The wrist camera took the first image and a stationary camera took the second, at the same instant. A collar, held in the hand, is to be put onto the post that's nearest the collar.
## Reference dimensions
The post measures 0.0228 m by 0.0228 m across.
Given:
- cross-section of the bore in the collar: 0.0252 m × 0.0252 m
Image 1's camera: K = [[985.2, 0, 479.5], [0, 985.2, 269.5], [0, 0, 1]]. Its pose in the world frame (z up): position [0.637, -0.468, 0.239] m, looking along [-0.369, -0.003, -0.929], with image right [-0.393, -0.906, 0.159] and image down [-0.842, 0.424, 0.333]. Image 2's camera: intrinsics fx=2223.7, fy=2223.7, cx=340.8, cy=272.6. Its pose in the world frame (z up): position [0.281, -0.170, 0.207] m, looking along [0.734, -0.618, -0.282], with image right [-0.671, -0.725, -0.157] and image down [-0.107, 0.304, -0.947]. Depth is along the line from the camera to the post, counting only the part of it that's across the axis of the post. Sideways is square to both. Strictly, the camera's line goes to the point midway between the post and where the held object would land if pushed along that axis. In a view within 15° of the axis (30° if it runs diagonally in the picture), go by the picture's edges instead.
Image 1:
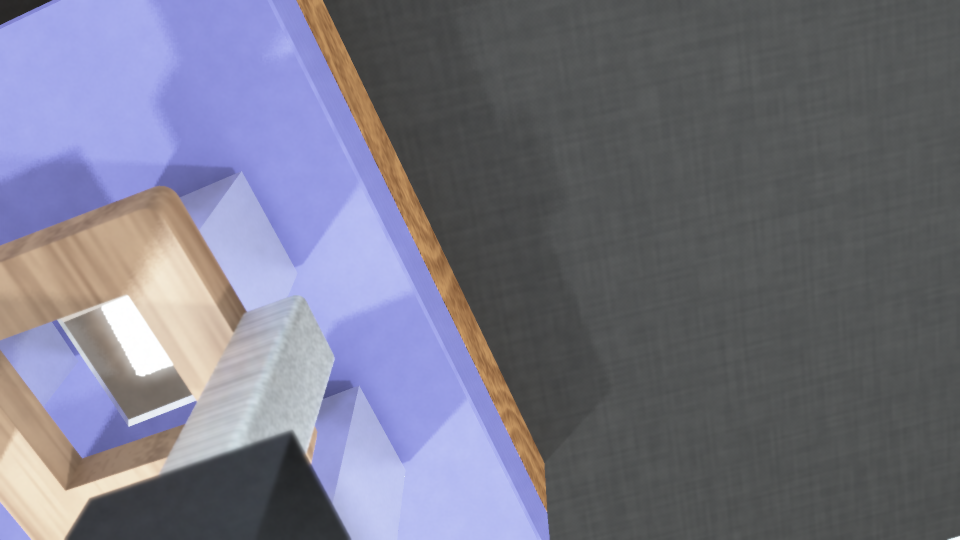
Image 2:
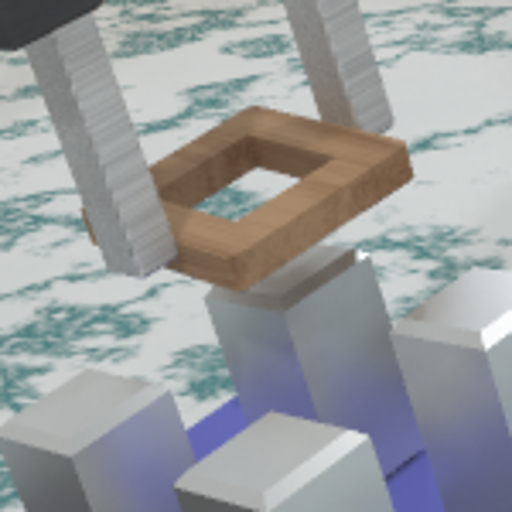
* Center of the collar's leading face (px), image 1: (110, 368)
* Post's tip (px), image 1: (149, 351)
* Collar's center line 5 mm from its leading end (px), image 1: (99, 389)
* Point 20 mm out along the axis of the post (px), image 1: (103, 421)
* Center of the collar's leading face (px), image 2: (251, 210)
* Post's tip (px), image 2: (282, 266)
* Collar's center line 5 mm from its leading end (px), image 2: (244, 186)
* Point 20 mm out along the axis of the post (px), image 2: (250, 170)
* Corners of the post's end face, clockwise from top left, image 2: (214, 285), (285, 238), (351, 248), (280, 296)
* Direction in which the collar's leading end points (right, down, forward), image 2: [0.23, 0.85, 0.47]
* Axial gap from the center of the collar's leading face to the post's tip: 11.4 mm
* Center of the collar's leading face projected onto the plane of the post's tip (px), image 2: (269, 264)
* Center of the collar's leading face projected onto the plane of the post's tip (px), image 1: (136, 331)
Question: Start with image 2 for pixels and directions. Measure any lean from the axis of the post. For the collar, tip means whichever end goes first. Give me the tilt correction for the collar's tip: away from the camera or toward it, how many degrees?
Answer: Toward the camera, 5°
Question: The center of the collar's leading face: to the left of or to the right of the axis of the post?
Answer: Left
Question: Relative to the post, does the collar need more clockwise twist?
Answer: No.
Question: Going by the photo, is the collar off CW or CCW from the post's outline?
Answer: It's off 2° CW.
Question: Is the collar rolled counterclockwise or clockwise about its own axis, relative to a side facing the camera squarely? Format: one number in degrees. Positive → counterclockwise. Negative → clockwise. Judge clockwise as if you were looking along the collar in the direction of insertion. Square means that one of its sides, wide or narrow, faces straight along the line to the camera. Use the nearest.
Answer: 34
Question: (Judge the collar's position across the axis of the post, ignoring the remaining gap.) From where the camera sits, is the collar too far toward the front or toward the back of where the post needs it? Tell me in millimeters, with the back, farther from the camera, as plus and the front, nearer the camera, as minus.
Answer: +3.0 mm
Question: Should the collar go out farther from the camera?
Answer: No
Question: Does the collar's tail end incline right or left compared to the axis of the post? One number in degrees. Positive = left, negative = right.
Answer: -2
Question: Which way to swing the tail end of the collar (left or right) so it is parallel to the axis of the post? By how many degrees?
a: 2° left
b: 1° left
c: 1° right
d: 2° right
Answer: a
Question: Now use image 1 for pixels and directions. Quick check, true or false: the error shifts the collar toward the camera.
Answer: True
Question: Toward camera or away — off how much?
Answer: 1.9 mm toward the camera.
